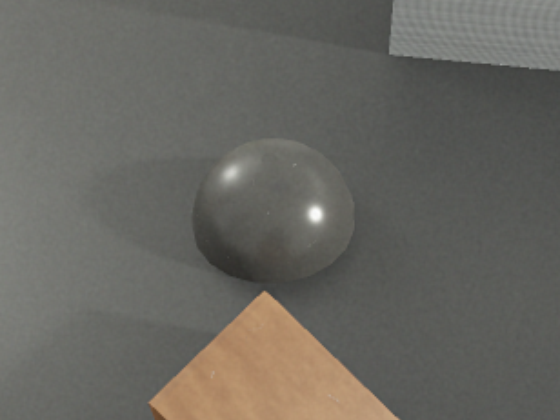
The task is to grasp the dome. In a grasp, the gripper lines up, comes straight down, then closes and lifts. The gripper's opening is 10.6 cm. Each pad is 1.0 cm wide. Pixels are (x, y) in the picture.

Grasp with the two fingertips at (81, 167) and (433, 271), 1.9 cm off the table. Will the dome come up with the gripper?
No
